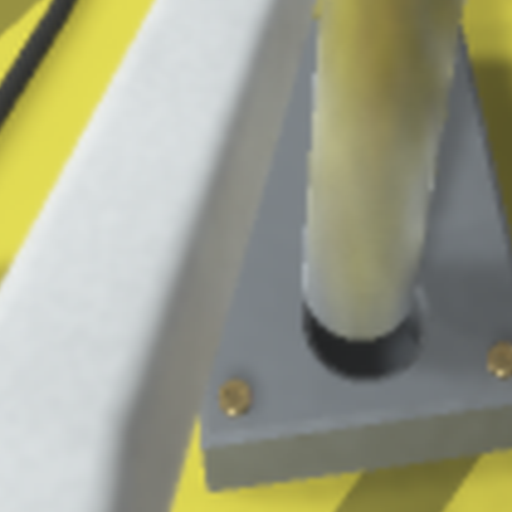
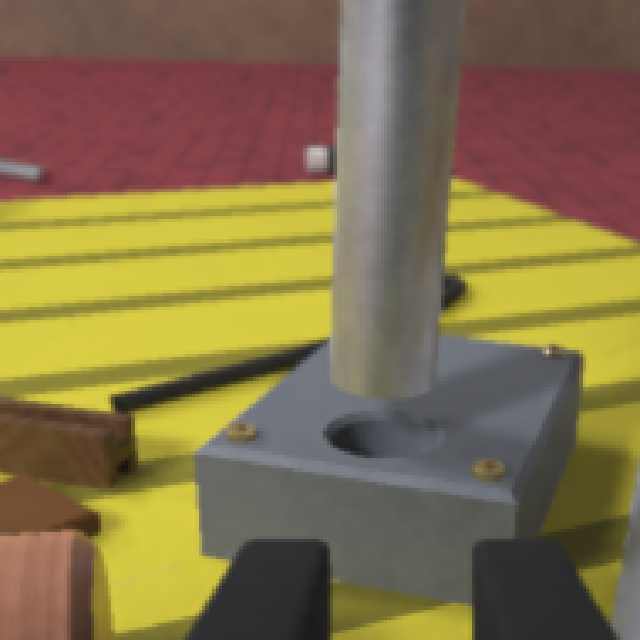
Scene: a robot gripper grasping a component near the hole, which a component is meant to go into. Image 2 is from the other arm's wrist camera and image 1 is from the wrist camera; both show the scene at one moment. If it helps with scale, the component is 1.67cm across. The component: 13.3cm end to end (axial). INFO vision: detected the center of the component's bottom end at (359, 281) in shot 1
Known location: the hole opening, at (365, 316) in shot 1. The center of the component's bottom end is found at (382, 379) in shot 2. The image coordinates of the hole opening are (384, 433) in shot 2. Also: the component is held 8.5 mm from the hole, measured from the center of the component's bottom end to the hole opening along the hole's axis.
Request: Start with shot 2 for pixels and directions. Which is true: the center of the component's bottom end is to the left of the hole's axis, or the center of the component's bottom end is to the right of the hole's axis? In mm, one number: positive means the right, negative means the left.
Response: 0
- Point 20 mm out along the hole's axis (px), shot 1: (368, 256)
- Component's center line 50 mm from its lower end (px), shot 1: (380, 101)
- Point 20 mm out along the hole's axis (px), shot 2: (386, 312)
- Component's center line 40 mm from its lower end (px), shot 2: (397, 115)
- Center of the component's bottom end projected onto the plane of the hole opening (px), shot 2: (381, 428)
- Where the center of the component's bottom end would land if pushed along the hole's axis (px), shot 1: (358, 306)
